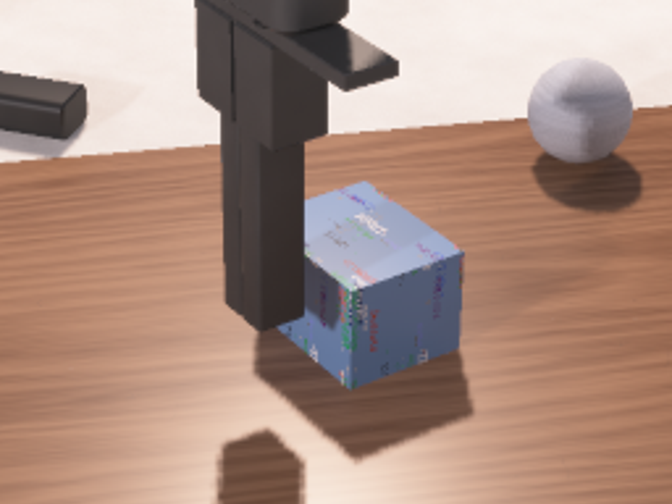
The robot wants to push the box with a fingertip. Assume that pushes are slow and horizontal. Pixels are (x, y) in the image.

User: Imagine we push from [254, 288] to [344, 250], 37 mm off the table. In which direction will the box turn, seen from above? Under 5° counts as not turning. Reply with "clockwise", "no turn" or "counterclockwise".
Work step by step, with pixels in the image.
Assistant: In the image, it goes mostly right.
The center of mass is at [358, 282]. Projected to the push's height, it's at [358, 245].
The push's line passes through the center of mass.
Pushing right, through the center of mass, slides it with almost no turn.
Answer: no turn
